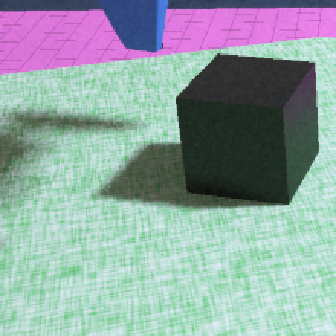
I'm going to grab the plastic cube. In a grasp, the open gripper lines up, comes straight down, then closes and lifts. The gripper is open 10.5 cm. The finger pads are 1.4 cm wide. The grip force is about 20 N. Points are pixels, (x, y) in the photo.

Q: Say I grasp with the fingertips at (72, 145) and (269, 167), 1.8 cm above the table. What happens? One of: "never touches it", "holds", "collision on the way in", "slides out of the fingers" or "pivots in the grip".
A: collision on the way in
